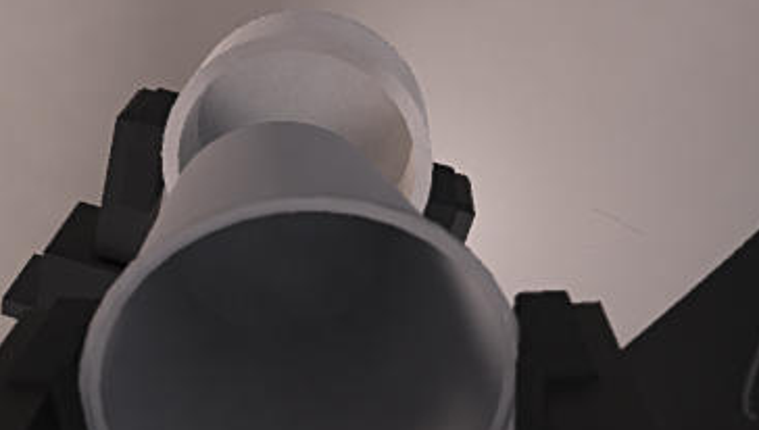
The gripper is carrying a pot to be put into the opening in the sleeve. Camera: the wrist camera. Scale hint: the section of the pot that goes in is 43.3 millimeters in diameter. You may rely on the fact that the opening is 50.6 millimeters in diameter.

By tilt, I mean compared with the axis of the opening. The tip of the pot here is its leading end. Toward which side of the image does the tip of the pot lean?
Left
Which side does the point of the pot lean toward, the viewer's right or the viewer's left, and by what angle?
The viewer's left, 9°
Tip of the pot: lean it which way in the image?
Right
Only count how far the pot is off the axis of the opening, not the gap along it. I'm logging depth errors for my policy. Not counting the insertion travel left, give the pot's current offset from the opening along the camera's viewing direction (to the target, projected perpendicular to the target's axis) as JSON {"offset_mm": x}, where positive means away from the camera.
{"offset_mm": 3.2}
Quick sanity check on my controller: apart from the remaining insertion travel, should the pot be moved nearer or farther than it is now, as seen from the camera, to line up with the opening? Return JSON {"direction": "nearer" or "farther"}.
{"direction": "nearer"}
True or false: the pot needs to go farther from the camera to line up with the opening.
False
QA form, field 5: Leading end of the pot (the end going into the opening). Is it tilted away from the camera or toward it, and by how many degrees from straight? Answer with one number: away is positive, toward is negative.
3°
